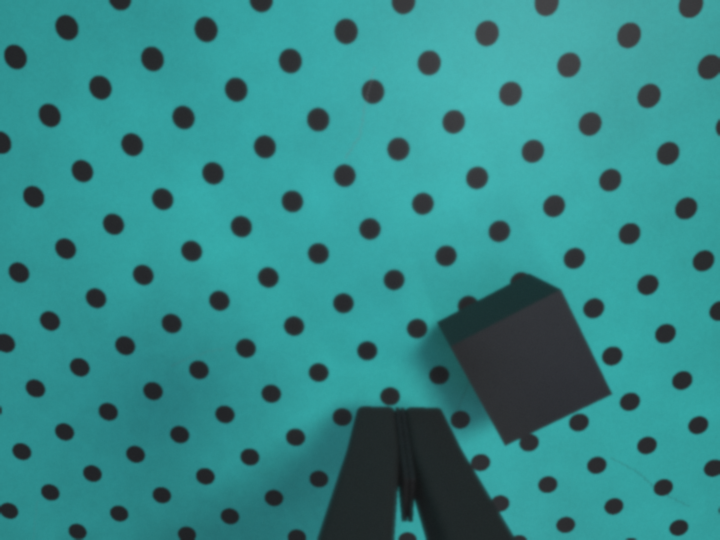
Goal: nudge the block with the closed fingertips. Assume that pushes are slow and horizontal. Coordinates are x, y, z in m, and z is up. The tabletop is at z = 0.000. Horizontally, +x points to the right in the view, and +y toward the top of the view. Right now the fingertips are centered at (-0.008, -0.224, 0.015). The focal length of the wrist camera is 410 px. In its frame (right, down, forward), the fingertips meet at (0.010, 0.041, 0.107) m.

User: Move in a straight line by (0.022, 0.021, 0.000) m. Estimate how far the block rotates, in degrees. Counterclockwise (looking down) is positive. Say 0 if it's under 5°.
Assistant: -26

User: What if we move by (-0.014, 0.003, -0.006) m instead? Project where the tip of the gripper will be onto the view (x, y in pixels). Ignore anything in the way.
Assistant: (346, 403)

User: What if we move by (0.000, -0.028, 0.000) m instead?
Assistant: (397, 518)

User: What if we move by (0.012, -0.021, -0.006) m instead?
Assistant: (439, 482)
